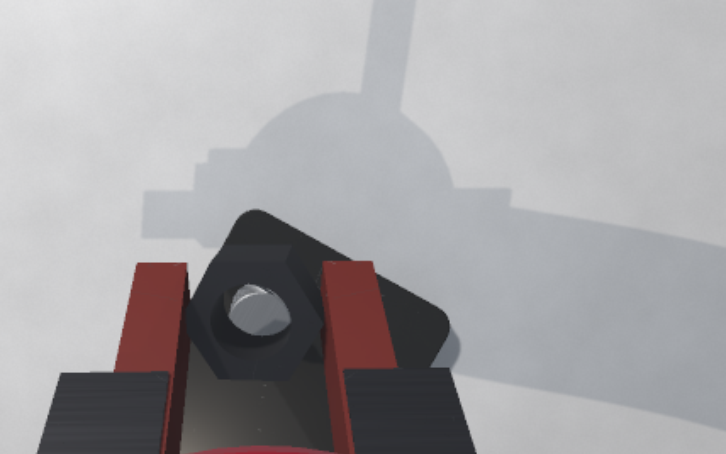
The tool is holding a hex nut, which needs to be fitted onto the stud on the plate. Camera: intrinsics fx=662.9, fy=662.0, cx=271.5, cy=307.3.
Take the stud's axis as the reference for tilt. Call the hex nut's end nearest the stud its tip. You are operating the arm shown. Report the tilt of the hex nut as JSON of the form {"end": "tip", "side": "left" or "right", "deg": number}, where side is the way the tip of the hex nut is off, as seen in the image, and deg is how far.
{"end": "tip", "side": "right", "deg": 9}
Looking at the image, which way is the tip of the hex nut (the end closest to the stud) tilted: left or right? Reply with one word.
right
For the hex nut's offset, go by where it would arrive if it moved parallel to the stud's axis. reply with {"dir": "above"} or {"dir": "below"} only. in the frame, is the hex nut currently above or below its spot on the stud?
{"dir": "above"}
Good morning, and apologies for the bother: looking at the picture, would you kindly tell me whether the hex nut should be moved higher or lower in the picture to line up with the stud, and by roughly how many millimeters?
Lower, by 8 mm
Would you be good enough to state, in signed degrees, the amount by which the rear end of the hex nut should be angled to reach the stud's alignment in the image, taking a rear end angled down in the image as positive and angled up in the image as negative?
-13°
